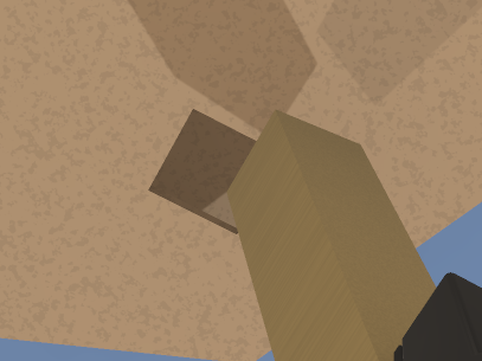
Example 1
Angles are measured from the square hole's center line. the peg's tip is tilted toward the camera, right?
yes

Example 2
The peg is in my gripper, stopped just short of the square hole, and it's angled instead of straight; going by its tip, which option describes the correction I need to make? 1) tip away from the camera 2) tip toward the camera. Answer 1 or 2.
1

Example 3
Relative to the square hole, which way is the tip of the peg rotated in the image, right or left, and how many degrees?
Left, 17 degrees

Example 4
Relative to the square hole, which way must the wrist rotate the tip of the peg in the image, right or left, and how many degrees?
Right, 17 degrees

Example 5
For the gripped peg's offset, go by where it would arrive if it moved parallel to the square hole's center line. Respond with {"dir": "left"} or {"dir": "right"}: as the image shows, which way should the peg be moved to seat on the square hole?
{"dir": "left"}

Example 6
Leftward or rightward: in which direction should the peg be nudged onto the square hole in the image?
Leftward

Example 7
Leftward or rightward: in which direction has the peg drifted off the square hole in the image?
Rightward

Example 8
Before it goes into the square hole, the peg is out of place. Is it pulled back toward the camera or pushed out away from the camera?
Pulled back
